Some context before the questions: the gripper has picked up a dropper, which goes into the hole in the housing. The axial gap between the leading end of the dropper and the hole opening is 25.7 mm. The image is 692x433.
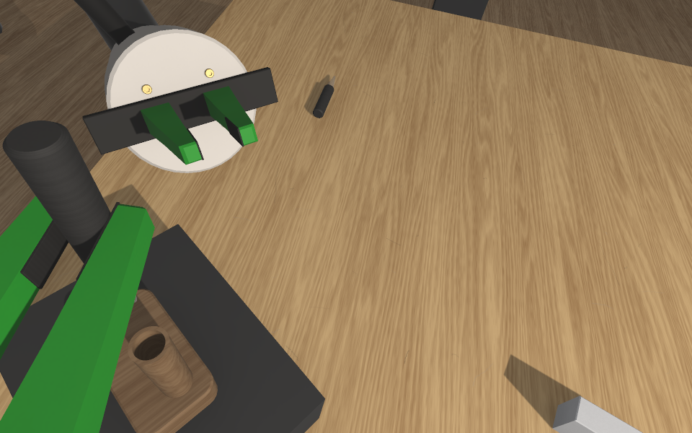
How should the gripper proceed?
Shift the dropper 5.5 mm down in the image. Then push it straight in.
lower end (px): (134, 300)
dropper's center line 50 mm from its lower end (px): (72, 198)
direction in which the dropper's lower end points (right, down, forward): [-0.12, 0.62, 0.77]
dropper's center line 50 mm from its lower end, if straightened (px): (69, 204)
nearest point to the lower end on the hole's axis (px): (127, 316)
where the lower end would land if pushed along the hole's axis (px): (154, 330)
